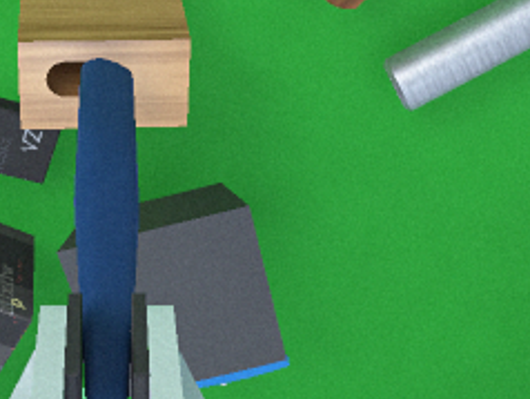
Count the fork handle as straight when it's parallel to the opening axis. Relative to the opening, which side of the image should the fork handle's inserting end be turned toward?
Left
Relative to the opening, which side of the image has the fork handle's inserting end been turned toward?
Right
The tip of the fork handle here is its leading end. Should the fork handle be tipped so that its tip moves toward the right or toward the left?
Its tip should move toward the left.
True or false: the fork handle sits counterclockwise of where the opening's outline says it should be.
False.
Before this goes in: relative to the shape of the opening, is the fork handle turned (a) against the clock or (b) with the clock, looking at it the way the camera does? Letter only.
b
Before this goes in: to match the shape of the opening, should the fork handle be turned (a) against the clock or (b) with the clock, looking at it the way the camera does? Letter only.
a
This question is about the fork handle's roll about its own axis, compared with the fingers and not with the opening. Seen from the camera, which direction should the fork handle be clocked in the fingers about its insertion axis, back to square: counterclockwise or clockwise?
counterclockwise
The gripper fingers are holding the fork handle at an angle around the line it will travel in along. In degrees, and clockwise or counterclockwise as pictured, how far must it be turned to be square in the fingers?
19 degrees, counterclockwise
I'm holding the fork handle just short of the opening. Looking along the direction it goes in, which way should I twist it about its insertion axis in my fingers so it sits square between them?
Counterclockwise
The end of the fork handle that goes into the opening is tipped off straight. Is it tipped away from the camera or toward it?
away
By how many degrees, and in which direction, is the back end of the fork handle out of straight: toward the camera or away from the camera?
4°, toward the camera
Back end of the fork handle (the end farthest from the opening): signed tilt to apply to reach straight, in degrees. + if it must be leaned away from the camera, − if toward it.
4°
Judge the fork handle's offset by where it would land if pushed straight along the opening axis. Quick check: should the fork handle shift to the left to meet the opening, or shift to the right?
It should shift to the left.
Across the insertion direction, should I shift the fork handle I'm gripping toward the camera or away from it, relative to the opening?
I should shift it away from the camera.
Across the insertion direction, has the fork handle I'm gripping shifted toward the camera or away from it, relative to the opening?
It has shifted toward the camera.
